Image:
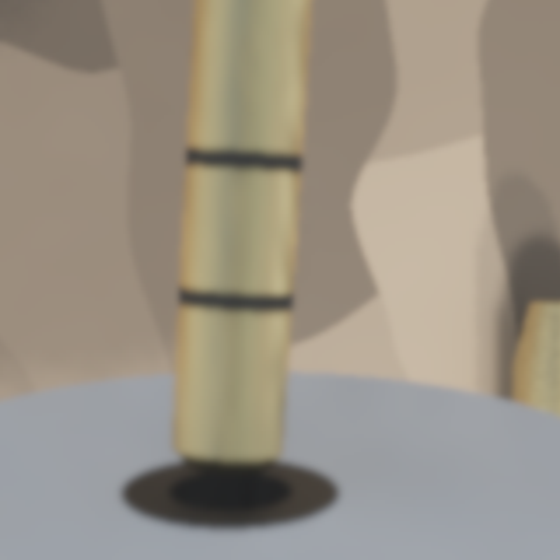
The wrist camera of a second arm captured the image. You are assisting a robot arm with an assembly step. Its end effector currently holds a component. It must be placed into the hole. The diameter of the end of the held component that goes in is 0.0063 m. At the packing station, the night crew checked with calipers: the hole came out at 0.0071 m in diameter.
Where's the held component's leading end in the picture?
(226, 466)
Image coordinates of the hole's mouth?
(230, 491)
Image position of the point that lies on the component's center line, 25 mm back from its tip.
(252, 10)
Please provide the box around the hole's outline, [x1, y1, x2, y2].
[167, 472, 292, 512]
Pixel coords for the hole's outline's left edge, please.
(167, 491)
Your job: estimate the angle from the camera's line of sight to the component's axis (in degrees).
80 degrees
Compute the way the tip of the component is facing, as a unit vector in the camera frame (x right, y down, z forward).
[-0.06, 0.99, 0.15]
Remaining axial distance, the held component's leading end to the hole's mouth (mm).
2 mm
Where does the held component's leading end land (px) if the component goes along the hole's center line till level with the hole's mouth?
(226, 492)
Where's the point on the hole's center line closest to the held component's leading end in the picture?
(230, 465)
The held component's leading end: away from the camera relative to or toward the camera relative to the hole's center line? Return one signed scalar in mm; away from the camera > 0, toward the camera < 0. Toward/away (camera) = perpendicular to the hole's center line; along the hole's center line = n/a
0
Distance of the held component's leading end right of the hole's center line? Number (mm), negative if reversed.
0
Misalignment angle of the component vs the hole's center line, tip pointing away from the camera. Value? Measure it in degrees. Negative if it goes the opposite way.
-8
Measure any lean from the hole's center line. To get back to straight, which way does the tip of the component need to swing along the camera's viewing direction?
Away from the camera
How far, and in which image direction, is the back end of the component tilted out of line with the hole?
4° to the right
